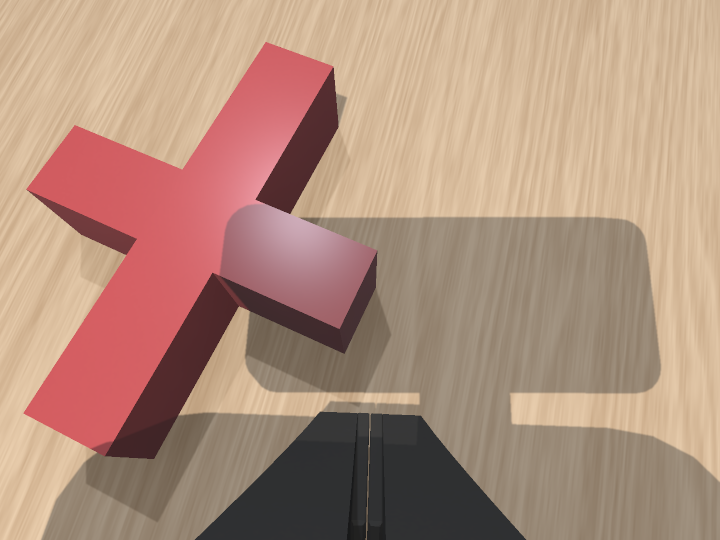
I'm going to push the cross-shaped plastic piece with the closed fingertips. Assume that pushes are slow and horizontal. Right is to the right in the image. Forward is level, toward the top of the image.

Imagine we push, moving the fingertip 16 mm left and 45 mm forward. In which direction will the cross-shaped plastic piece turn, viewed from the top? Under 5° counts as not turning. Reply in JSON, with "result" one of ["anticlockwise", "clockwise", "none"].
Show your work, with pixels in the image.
The push goes from [369, 427] to [292, 213].
In the image, it goes mostly up.
The center of mass is at [212, 241]. Projected to the push's height, it's at [214, 245].
The push's line passes right of the center of mass.
Pushing up, right of the center of mass, turns it counterclockwise.
Answer: {"result": "anticlockwise"}
